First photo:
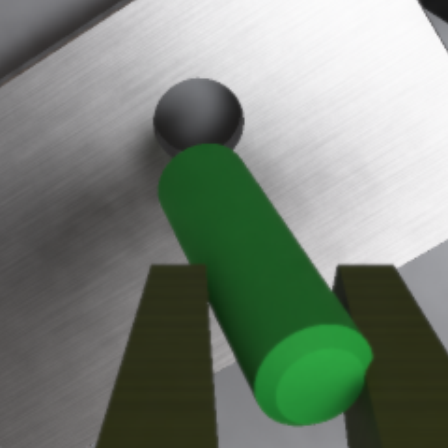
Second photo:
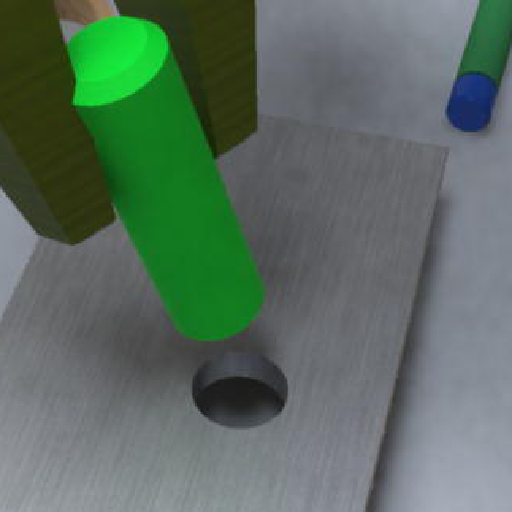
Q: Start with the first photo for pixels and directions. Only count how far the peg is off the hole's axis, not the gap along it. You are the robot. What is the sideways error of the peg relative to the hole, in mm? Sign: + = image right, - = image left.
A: -1 mm

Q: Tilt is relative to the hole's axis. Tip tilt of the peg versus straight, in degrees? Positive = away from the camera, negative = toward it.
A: -11.9°

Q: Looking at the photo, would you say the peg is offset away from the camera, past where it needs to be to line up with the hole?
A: Yes

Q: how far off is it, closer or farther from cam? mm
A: farther, 6 mm

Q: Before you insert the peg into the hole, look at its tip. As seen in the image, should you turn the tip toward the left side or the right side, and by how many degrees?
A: The right side, 11.7 degrees

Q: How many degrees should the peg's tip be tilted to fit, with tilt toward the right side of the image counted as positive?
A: 11.7°

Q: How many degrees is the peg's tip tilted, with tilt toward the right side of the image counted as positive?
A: -11.7°
